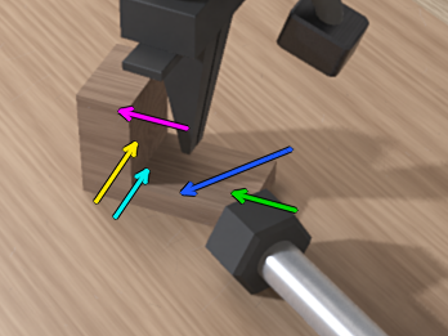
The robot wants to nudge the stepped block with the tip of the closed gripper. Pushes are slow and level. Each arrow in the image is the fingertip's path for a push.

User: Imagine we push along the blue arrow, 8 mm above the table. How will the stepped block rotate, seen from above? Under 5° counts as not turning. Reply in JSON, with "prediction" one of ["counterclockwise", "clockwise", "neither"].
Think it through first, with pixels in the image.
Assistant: The push goes from (290, 149) to (183, 192).
In the image, it goes mostly left.
The center of mass is at (149, 142). Projected to the push's height, it's at (150, 167).
The push's line passes below the center of mass.
Pushing left, below the center of mass, turns it clockwise.
Answer: {"prediction": "clockwise"}
